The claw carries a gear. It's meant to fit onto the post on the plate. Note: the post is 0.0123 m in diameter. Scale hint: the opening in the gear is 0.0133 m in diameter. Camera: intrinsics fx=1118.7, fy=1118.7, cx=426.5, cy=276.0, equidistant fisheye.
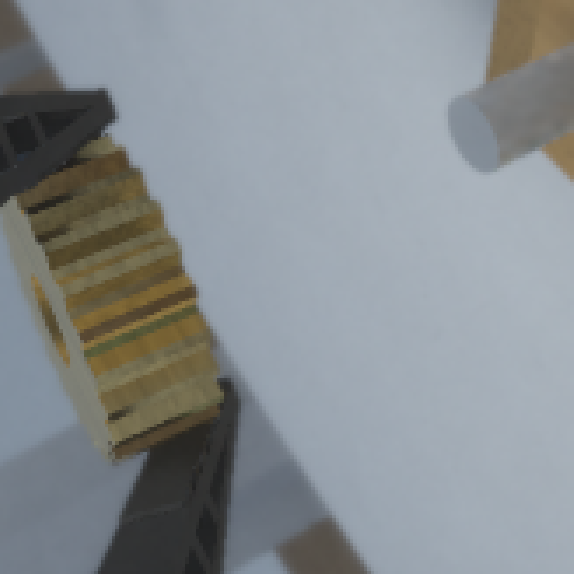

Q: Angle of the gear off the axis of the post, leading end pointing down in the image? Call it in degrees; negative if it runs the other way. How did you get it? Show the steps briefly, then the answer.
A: Leading end at (152, 278)
10 mm back along its center line: (86, 305)
If it were straight, that would be at (88, 311)
The difference has a component of 6.1 px up in the image
At about 7.47 px/mm, that's 6.1 / 7.47 = 0.8 mm
Its tail end leans asin(0.8 / 10) = 5° that way, so its leading end points down in the image
Answer: 5
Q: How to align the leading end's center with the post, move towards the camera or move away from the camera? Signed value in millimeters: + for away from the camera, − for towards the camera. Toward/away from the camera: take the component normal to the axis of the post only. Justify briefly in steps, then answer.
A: Leading end at (152, 278), post at (472, 135)
Gap along the axis ≈ 50.3 mm
Pushed straight on, it lands at (447, 132)
Its miss has a component of 20.9 px away from the camera
Scale that way ≈ 3.19 px/mm
Offset = 20.9 / 3.19 = 6.6 mm
Answer: -6.6
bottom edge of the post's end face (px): (490, 172)
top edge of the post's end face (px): (454, 97)
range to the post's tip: 16.5 cm
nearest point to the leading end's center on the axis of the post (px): (168, 288)
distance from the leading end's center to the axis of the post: 6.9 mm
